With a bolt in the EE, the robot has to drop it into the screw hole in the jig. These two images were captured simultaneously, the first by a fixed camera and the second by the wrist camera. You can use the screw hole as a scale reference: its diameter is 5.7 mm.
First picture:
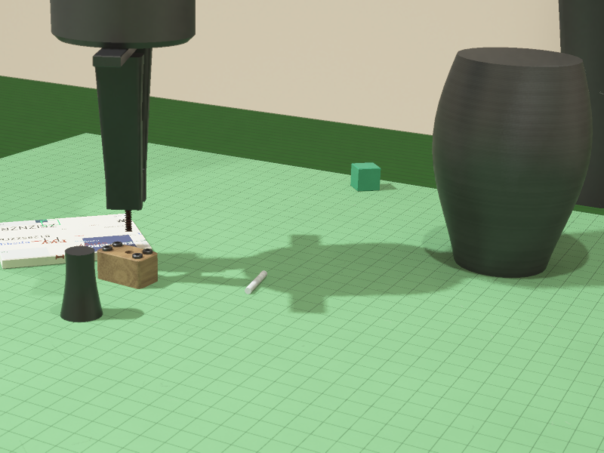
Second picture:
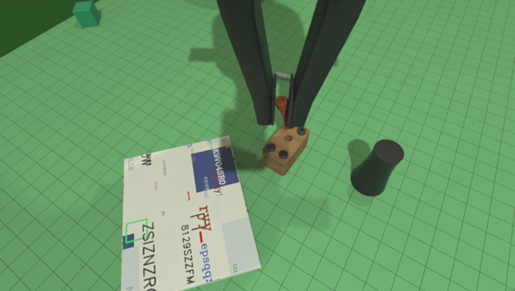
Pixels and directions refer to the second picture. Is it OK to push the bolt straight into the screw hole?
No. Tilt the bolt's tail end 15° right and 3° away from the camera, pivoting on its leading end. Then slide it straight in.
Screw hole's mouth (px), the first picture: [129, 252]
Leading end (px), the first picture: [128, 231]
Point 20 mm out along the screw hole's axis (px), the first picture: [129, 221]
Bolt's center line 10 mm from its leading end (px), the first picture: [128, 215]
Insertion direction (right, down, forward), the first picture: [-0.03, 0.95, 0.30]
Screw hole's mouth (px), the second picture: [288, 138]
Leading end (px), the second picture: [289, 126]
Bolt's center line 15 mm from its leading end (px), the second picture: [285, 112]
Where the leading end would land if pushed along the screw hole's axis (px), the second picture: [288, 138]
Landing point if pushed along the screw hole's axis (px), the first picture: [128, 252]
